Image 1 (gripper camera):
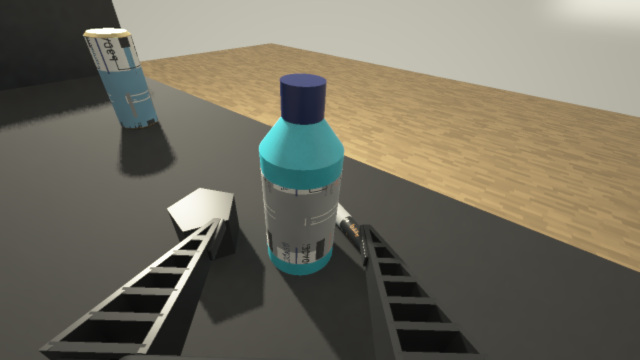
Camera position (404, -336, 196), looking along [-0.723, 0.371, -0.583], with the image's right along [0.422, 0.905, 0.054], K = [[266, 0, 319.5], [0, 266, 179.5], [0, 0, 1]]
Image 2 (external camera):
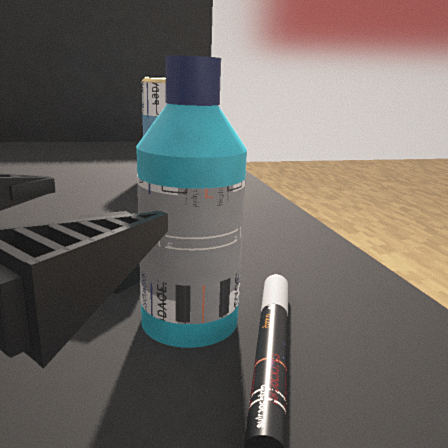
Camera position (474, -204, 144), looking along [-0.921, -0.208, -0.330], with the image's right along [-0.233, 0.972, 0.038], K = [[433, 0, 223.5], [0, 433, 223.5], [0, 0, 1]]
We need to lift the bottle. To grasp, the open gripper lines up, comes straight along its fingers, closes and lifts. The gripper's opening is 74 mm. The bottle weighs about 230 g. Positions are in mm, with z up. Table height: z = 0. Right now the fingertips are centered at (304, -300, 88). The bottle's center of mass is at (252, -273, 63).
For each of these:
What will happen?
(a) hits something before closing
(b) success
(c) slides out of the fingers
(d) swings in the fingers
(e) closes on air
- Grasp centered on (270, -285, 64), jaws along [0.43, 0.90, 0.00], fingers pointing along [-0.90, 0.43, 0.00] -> c
